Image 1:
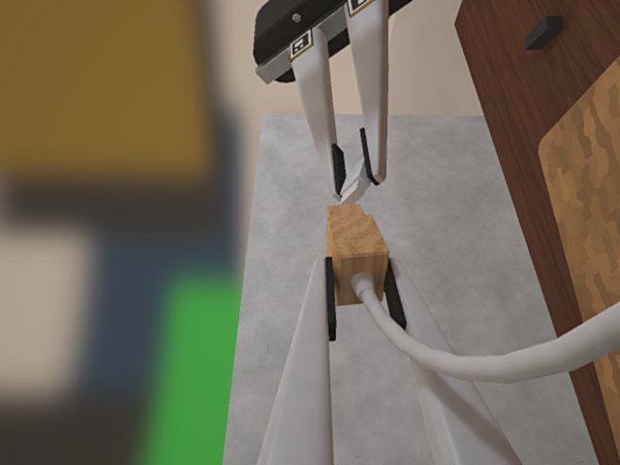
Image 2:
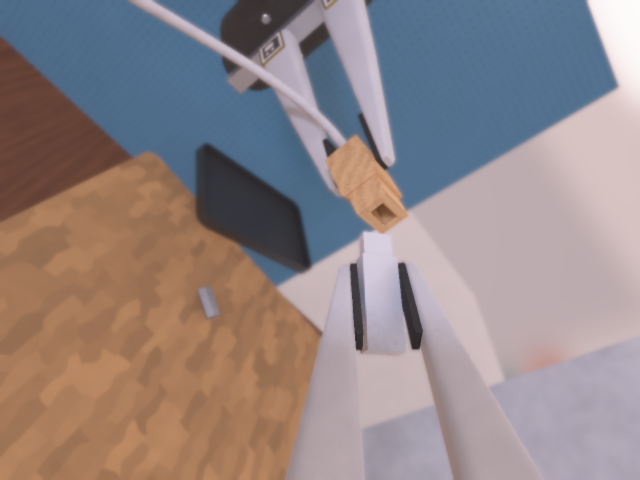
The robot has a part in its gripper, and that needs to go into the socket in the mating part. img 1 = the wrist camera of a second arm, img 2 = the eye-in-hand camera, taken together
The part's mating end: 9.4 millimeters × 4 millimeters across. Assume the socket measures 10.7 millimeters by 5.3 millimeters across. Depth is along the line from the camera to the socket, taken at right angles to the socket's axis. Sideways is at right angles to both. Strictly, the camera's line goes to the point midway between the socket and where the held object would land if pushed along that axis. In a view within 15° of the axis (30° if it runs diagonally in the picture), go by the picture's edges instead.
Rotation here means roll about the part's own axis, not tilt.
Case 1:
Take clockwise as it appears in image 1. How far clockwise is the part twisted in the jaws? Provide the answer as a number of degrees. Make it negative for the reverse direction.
-18
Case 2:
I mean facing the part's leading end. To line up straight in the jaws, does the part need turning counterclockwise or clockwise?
clockwise
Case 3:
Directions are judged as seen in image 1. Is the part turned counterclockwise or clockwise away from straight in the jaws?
counterclockwise
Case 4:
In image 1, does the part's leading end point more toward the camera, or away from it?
toward
